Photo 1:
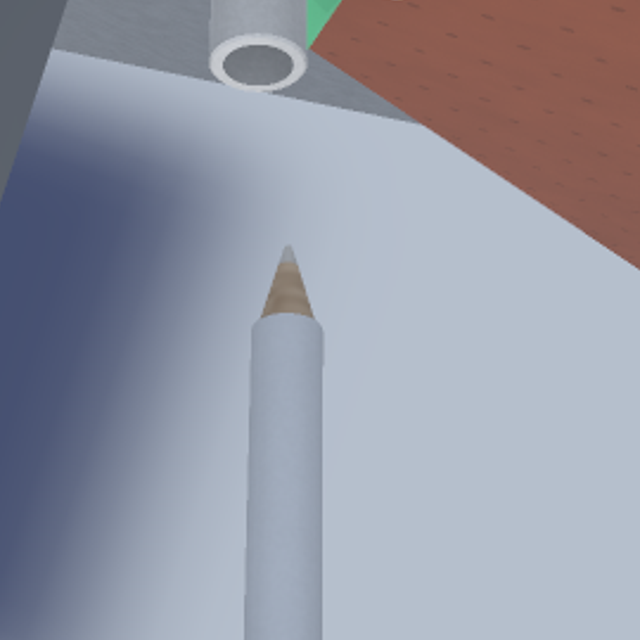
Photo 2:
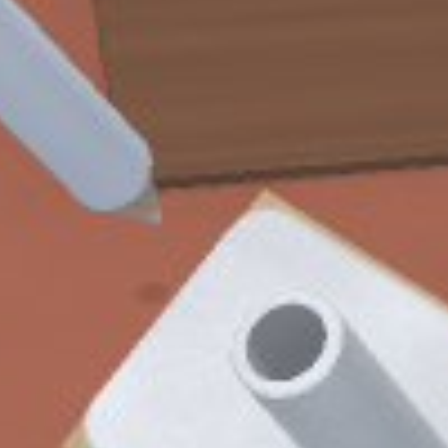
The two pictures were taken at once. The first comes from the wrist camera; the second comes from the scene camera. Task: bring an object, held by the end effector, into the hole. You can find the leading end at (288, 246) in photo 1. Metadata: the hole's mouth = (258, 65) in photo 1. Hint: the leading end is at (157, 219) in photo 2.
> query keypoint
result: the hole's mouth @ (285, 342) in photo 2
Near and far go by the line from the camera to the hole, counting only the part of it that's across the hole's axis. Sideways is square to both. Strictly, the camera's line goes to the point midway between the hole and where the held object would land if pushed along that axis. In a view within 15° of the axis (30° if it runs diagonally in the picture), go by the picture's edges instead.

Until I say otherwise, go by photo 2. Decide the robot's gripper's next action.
Swing the object's rear end 3° away from the camera, pivoting on its leading end. Shift the object 1.9 mm right and 4.4 mm toward the camera. Then guide it straight in.
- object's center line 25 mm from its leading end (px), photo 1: (285, 417)
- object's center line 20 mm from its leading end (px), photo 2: (82, 140)
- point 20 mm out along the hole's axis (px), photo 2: (217, 261)
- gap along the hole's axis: 26.9 mm
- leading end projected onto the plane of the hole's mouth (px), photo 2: (251, 328)
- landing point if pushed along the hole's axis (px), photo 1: (288, 75)
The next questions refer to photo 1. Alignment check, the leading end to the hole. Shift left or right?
left
